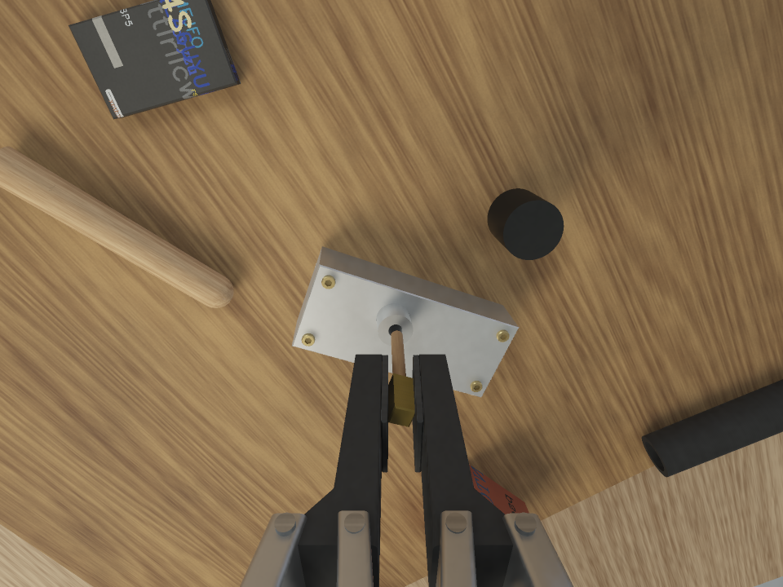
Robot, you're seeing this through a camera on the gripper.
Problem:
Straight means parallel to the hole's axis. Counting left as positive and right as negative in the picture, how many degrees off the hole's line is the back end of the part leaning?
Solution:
4°
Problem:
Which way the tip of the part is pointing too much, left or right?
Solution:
It points too much to the right.
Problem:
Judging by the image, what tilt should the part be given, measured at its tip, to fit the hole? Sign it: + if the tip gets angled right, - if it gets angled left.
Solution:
-4°
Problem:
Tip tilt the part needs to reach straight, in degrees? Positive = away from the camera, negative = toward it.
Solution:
+5°
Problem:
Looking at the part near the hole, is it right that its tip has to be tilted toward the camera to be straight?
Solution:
No
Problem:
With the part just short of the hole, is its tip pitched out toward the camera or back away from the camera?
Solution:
Out toward the camera
